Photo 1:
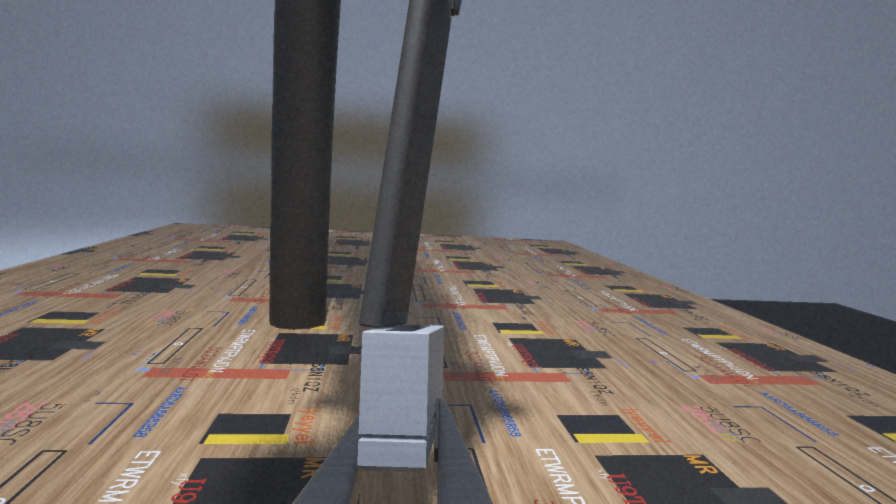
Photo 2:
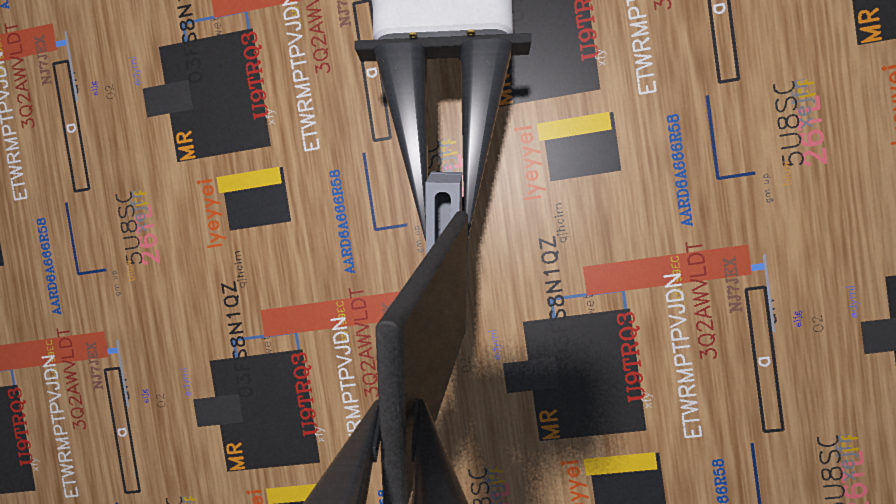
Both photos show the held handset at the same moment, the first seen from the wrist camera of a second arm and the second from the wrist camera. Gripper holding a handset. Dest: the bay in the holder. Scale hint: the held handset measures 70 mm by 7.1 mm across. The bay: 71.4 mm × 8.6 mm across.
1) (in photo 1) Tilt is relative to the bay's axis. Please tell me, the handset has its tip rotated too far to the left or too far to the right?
Too far to the left.

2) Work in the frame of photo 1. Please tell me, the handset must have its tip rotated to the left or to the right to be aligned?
To the right.

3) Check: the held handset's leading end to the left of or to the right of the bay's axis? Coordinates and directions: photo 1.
left

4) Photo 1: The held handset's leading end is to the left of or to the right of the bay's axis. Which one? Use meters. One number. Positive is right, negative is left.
-0.0089

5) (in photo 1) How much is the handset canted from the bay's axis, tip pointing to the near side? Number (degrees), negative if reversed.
-1

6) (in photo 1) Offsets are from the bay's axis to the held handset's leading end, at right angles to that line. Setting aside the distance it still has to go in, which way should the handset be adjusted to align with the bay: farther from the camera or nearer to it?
Nearer

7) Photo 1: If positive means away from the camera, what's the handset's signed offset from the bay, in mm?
+10.2 mm
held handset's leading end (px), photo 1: (386, 324)
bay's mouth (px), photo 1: (412, 327)
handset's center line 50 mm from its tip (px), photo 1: (407, 189)
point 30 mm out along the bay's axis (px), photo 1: (414, 240)
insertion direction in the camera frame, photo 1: [-0.02, 0.99, -0.11]
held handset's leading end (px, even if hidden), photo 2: (461, 273)
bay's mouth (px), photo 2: (442, 257)
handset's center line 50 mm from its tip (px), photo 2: (443, 310)
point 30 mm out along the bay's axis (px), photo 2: (438, 276)
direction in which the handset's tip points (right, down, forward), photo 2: [0.18, -0.30, 0.94]
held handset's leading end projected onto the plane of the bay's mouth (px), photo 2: (461, 273)
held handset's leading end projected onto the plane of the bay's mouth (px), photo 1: (386, 326)
